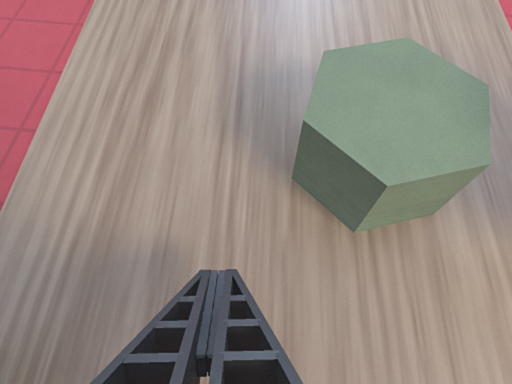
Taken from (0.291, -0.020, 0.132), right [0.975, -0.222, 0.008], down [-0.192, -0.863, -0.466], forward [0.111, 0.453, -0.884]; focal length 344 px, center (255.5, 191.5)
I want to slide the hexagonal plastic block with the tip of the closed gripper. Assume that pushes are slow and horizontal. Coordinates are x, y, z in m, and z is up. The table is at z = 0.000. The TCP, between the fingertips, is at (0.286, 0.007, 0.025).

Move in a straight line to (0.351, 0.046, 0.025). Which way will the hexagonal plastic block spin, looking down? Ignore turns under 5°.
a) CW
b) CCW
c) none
c
